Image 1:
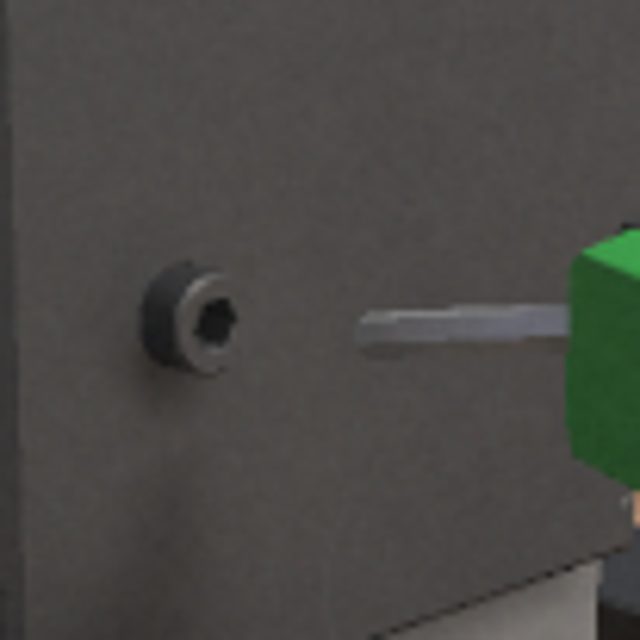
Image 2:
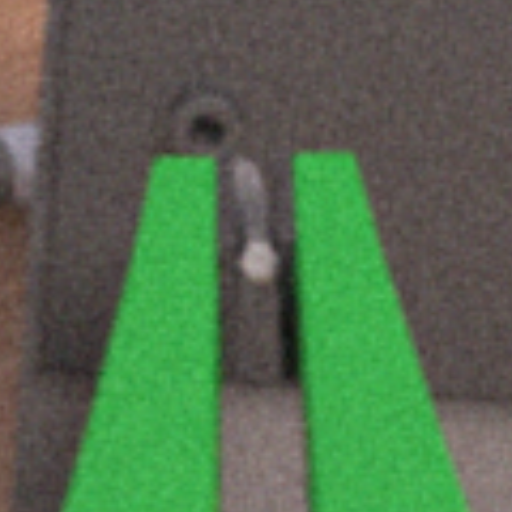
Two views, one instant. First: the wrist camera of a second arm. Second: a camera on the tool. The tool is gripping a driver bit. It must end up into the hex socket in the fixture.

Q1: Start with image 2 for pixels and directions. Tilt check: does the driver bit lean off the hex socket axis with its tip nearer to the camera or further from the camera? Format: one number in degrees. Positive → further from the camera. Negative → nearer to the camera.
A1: 14.0
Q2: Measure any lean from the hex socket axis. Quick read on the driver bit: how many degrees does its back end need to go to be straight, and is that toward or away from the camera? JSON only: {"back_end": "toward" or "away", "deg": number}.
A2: {"back_end": "away", "deg": 14.0}
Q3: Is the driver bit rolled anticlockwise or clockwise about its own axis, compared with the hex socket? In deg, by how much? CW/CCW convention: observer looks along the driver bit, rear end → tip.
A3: Unclear from this view: probably between 4.0° clockwise and 30.0° anticlockwise. I'd look again from closer, or from another side.
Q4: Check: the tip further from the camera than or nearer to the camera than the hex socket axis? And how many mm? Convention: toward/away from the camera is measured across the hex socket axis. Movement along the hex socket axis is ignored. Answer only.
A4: Nearer, 1 mm
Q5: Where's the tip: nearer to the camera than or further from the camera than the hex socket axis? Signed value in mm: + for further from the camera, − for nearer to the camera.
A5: -1
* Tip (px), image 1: (367, 336)
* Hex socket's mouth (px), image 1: (216, 325)
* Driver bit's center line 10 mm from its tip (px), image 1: (470, 332)
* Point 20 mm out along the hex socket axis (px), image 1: (418, 388)
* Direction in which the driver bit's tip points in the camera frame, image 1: [-0.69, -0.03, 0.72]
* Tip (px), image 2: (241, 174)
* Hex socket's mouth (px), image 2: (205, 133)
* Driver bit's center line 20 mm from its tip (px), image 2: (250, 215)
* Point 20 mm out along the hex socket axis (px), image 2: (206, 218)
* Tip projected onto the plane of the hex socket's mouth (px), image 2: (238, 125)
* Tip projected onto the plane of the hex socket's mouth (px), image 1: (250, 301)
